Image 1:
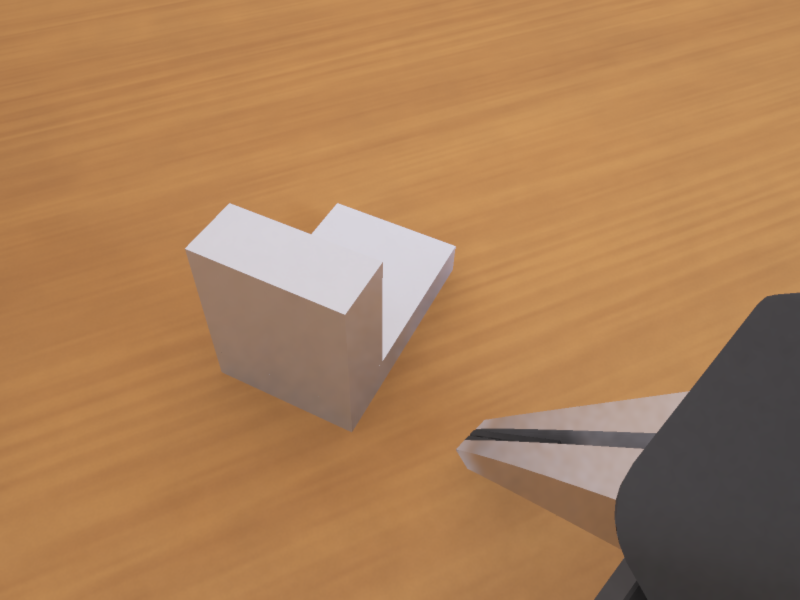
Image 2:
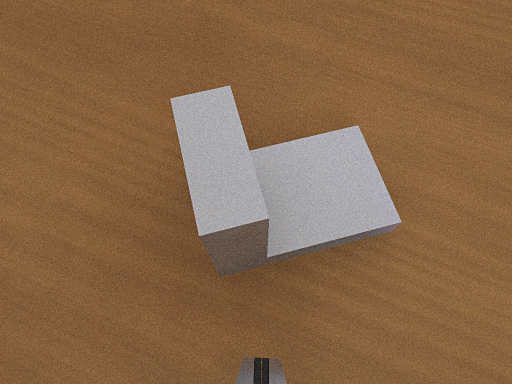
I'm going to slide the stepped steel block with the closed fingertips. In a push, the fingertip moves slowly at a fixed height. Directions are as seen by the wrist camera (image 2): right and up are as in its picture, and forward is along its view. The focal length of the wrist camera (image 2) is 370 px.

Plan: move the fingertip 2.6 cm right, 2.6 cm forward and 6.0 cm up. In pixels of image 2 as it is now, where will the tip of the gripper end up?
(322, 195)

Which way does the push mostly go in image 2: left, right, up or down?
up

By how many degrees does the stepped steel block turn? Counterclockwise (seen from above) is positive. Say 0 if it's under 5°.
32

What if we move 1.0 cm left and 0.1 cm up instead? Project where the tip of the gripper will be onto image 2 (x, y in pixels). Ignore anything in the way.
(232, 359)

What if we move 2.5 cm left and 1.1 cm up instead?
(192, 331)

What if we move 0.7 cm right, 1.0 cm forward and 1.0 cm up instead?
(279, 326)

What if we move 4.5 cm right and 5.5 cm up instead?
(388, 208)

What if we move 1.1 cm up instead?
(262, 331)

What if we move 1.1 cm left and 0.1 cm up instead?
(229, 362)

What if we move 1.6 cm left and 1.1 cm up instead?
(216, 333)
